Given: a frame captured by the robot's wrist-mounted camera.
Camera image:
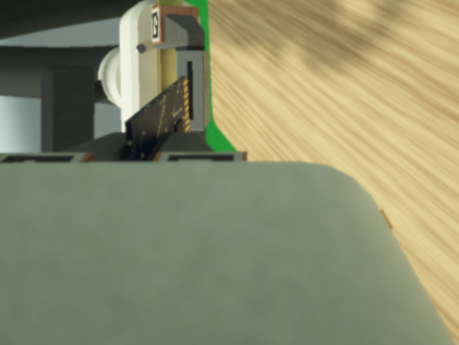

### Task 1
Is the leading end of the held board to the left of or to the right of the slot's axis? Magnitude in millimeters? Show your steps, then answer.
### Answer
Leading end at (186, 110), slot at (190, 90)
Gap along the axis ≈ 32.1 mm
Pushed straight in, it lands at (198, 101)
Its miss has a component of 7.8 px right
Scale that way ≈ 2.72 px/mm
Offset = 7.8 / 2.72 = 2.9 mm
Final answer: right, 2.9 mm
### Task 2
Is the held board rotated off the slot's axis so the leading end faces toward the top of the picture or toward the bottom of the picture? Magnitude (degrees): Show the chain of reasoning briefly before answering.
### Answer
Leading end at (186, 110)
30 mm back along its center line: (151, 148)
If it were straight, that would be at (168, 124)
The difference has a component of 23.9 px toward the bottom of the picture
At about 4.21 px/mm, that's 23.9 / 4.21 = 5.7 mm
Its back end leans asin(5.7 / 30) = 11° that way, so its leading end points toward the top of the picture
Final answer: up, 11°
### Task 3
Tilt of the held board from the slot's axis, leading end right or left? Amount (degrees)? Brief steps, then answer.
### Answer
Leading end at (186, 110)
30 mm back along its center line: (151, 148)
If it were straight, that would be at (168, 124)
The difference has a component of 18.0 px left
At about 4.29 px/mm, that's 18.0 / 4.29 = 4.2 mm
Its back end leans asin(4.2 / 30) = 8° that way, so its leading end points right
Final answer: right, 8°
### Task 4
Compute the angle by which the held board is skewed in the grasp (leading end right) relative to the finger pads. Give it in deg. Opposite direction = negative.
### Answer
8
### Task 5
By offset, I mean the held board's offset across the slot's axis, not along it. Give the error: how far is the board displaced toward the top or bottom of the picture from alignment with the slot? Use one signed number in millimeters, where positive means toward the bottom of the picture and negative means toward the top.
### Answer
+3.9 mm
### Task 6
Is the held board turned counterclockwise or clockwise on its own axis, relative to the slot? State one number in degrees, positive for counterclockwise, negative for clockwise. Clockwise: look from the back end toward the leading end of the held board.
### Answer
-1
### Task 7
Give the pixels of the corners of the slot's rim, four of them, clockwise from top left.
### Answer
(187, 61), (192, 61), (193, 119), (187, 119)
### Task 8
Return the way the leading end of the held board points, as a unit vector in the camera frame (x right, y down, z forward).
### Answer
[0.08, -0.24, 0.97]
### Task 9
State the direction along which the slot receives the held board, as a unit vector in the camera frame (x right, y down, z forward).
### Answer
[-0.06, -0.05, 1.00]
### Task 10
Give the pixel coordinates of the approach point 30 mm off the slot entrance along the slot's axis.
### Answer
(177, 97)
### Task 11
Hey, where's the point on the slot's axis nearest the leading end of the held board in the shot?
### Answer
(176, 97)
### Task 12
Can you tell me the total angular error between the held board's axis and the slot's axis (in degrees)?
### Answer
14°
